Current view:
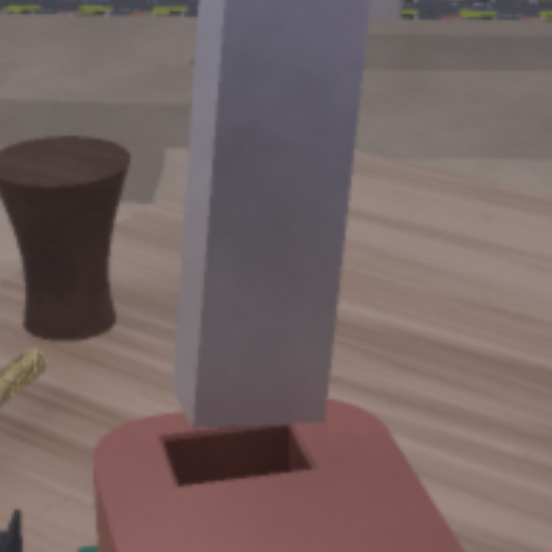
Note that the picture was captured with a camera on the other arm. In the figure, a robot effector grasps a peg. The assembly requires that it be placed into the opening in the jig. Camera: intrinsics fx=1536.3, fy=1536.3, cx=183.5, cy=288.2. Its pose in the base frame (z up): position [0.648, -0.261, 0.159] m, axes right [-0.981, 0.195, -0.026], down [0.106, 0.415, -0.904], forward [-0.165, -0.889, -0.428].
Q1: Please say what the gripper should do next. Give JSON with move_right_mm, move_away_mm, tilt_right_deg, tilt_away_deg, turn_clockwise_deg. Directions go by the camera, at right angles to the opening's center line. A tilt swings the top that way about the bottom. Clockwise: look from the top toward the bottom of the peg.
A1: {"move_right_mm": -1.6, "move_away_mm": 3.4, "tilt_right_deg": -5, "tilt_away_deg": -5, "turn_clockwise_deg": 2}
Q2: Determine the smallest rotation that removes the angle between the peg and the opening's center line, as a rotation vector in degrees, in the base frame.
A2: [-3, 6, 0]
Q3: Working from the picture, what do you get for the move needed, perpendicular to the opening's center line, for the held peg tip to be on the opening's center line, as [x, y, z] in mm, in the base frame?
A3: [0.8, -3.7, 0.0]
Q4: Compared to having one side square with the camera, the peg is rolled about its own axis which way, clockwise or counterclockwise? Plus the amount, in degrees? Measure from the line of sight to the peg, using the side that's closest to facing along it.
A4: 17.5 deg counterclockwise
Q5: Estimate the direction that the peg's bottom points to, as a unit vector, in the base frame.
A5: [0.10, 0.06, -0.99]
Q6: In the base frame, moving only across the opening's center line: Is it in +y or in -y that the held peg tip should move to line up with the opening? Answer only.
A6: -y
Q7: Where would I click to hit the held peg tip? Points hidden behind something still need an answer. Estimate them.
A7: (247, 405)
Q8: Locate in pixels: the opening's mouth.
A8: (236, 451)
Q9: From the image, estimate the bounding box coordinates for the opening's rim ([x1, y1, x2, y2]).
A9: [162, 421, 312, 483]
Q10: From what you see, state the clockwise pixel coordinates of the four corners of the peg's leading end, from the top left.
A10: (172, 389), (298, 384), (324, 422), (192, 428)
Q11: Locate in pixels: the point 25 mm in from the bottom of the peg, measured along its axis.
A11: (263, 227)
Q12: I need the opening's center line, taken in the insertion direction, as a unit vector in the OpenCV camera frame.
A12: [0.03, 0.90, 0.43]
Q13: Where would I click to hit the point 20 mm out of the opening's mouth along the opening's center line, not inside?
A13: (234, 321)
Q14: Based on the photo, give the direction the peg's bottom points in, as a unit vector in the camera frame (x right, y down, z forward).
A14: [-0.07, 0.93, 0.36]
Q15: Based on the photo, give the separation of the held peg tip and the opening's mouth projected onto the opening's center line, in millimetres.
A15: 9.2
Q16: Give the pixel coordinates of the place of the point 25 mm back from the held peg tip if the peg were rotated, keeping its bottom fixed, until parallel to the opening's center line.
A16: (245, 232)
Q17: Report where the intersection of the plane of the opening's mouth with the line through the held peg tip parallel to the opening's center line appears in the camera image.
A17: (247, 464)
